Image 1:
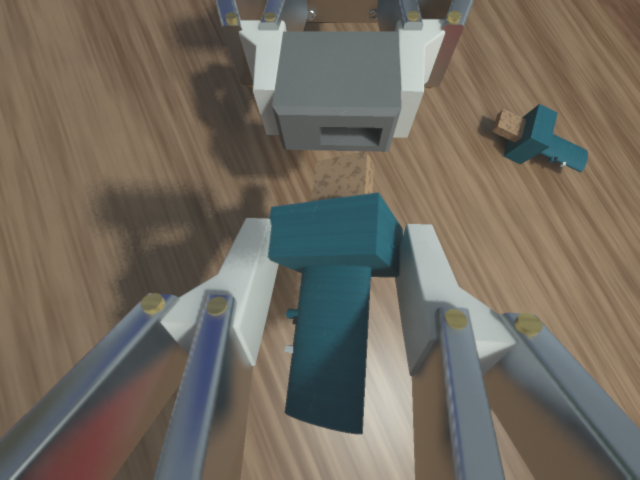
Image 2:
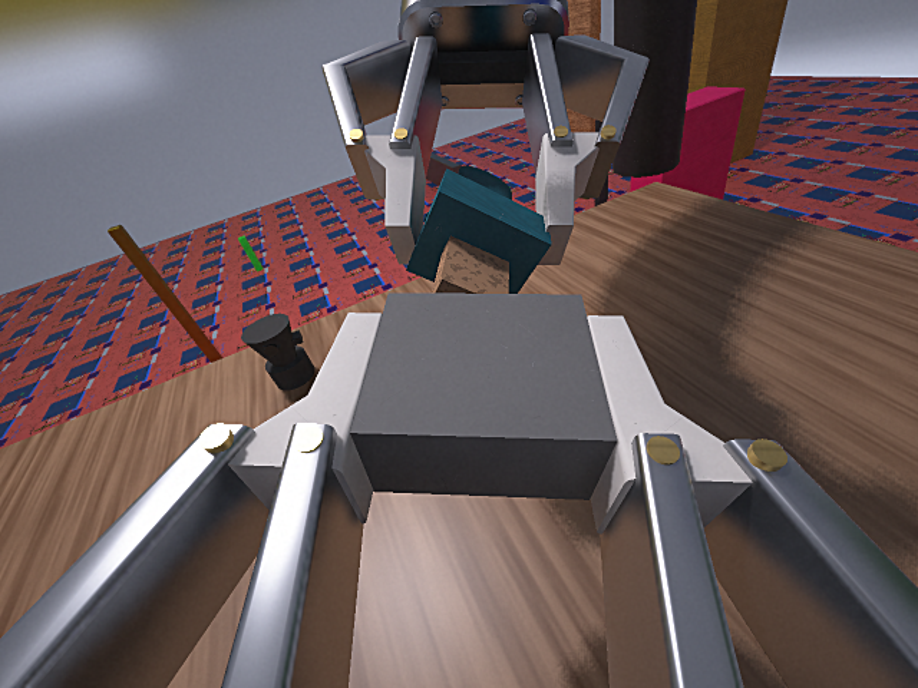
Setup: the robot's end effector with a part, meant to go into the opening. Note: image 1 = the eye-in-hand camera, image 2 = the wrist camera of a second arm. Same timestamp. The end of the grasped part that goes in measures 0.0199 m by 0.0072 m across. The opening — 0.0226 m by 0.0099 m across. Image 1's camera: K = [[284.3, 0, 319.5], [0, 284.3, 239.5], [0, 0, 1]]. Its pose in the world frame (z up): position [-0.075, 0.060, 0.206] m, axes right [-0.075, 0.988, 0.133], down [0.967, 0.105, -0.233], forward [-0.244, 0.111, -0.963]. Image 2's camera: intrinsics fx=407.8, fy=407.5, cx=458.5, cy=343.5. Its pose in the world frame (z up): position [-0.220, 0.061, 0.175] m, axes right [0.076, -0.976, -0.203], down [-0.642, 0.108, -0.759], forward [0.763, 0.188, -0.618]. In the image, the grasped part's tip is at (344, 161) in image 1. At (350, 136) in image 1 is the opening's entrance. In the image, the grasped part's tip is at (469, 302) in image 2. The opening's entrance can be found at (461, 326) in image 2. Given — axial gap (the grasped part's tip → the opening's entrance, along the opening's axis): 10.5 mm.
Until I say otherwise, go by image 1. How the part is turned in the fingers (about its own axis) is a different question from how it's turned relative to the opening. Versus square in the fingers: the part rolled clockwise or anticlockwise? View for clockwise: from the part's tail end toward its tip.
anticlockwise
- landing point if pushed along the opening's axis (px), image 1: (345, 137)
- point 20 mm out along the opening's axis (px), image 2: (464, 278)
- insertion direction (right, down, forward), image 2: [-0.05, 0.72, -0.69]
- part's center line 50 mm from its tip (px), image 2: (480, 217)
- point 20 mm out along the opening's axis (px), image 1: (348, 183)
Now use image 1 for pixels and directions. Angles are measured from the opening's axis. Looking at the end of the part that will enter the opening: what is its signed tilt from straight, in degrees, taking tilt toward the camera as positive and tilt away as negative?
3°
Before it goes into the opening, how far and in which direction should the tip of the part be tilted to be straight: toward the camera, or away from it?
3° away from the camera
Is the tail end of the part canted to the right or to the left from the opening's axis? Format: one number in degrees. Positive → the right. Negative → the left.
-3
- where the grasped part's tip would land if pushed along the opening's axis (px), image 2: (468, 328)
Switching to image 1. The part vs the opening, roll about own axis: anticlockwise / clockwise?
anticlockwise
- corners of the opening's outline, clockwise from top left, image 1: (319, 126), (382, 127), (378, 146), (320, 144)
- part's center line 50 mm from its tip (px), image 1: (332, 300)
